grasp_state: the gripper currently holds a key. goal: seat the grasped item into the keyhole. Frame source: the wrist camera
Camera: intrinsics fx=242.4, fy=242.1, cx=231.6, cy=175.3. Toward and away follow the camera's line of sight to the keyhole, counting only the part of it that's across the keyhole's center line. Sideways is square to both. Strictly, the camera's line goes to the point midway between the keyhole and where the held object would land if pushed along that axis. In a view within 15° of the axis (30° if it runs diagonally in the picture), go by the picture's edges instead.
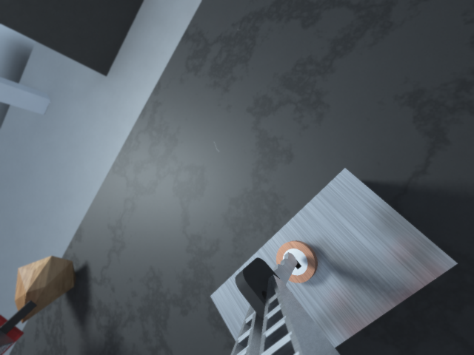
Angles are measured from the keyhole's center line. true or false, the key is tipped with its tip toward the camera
false
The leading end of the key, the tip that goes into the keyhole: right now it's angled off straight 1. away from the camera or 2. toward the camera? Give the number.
1
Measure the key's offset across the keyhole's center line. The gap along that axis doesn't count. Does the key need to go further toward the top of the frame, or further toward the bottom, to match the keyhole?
Further toward the bottom
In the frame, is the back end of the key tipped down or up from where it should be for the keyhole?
down
